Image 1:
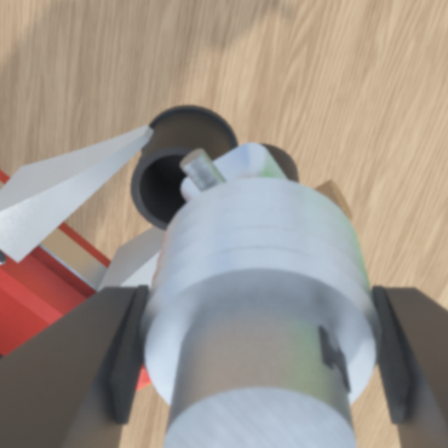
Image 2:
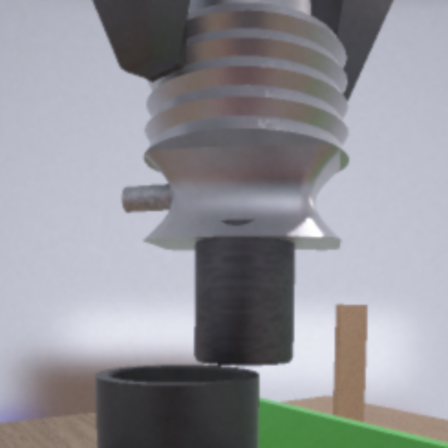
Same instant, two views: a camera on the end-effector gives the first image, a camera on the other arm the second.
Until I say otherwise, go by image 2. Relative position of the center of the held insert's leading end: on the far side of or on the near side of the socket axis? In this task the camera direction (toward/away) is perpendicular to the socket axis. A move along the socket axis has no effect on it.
Far side
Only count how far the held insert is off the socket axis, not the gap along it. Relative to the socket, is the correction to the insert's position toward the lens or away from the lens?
Toward the lens
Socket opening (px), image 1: [180, 192]
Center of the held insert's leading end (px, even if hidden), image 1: [261, 175]
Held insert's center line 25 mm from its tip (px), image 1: [261, 230]
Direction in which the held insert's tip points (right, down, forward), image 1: [-0.01, -0.48, 0.87]
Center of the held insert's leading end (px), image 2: [243, 360]
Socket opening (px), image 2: [177, 373]
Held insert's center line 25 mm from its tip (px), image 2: [245, 227]
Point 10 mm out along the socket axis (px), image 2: [177, 307]
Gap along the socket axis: 0.2 mm
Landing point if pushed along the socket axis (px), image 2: [243, 361]
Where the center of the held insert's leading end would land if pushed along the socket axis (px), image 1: [261, 175]
